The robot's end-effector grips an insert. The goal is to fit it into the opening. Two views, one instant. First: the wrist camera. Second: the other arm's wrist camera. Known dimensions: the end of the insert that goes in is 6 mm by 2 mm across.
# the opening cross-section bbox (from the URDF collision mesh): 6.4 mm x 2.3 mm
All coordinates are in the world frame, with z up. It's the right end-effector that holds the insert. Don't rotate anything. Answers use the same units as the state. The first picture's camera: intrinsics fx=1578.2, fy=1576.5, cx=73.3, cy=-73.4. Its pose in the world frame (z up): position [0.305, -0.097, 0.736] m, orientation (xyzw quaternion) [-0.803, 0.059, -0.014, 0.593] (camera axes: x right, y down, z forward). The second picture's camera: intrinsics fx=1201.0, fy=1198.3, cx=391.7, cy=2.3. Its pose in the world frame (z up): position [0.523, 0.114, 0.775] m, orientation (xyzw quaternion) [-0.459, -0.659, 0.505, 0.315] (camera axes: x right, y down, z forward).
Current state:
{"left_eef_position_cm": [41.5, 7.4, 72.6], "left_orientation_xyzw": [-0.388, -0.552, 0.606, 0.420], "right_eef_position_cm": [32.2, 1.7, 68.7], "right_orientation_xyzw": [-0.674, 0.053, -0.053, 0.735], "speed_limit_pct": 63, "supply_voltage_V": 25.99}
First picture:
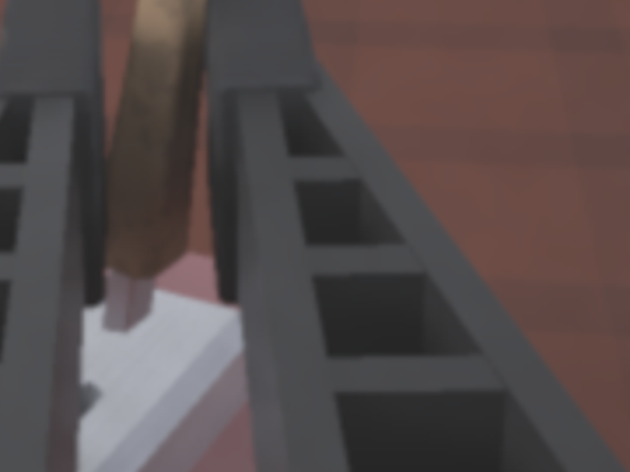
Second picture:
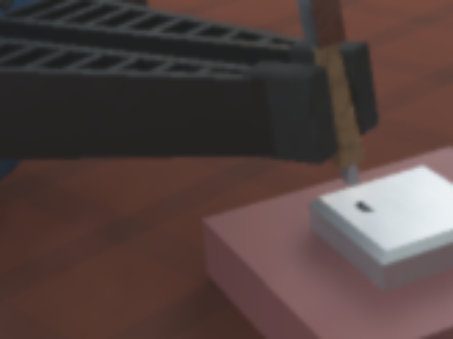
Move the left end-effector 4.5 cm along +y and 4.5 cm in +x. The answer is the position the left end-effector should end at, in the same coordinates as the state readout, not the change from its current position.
[46.0, 11.9, 72.6]
